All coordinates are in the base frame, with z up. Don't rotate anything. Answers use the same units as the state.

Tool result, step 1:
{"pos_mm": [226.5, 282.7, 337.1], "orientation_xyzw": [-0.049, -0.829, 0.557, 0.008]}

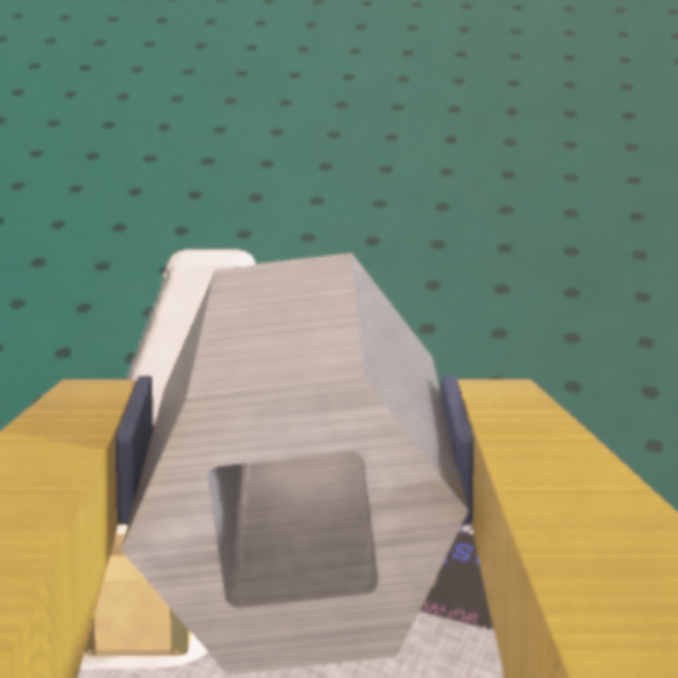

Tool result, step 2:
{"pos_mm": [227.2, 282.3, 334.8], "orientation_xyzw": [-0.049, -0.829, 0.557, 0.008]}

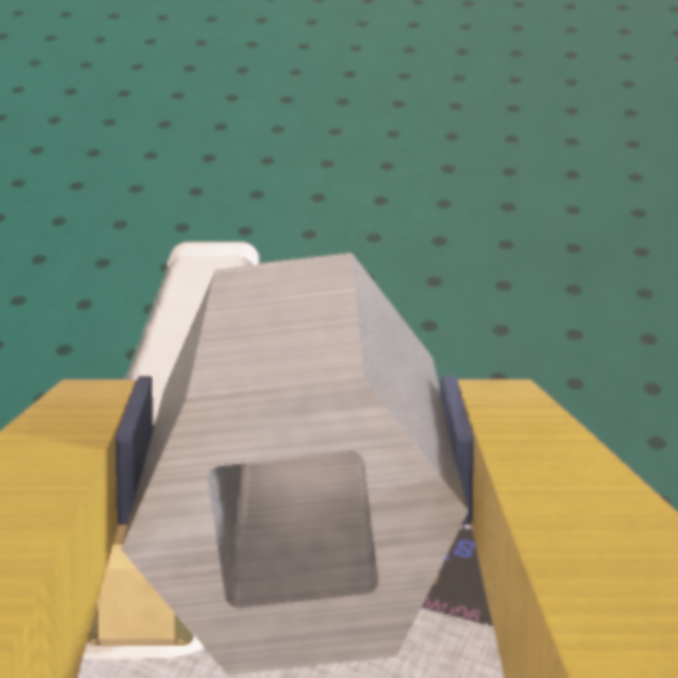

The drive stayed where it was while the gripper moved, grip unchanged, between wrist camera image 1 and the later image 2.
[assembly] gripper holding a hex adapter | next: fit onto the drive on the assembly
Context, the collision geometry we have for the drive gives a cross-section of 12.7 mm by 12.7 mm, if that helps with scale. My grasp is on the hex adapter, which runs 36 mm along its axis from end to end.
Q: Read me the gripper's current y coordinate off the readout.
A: 282.3
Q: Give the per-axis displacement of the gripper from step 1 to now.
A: [0.7, -0.4, -2.3]
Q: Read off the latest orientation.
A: [-0.049, -0.829, 0.557, 0.008]
